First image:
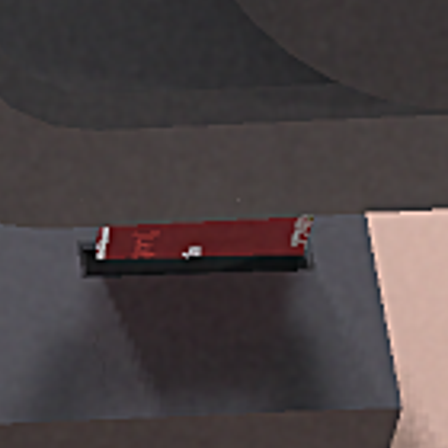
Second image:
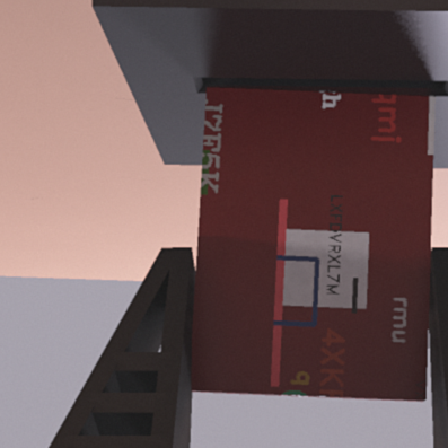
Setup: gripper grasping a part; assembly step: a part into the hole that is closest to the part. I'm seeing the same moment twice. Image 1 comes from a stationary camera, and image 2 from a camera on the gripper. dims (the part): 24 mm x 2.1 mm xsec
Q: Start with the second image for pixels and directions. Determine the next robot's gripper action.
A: It's lined up and straight, so push it straight in.
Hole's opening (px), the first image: (196, 256)
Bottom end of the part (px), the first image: (199, 249)
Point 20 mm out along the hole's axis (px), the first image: (216, 152)
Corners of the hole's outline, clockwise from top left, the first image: (84, 246), (304, 238), (309, 265), (87, 273)
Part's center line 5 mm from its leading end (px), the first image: (205, 224)
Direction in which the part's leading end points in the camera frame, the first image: [-0.10, 0.62, 0.78]
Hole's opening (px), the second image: (323, 87)
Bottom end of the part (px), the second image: (320, 93)
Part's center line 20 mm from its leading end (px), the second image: (312, 280)
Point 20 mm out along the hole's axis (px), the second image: (321, 274)
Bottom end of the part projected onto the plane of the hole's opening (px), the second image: (320, 88)
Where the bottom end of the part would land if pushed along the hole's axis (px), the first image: (198, 252)
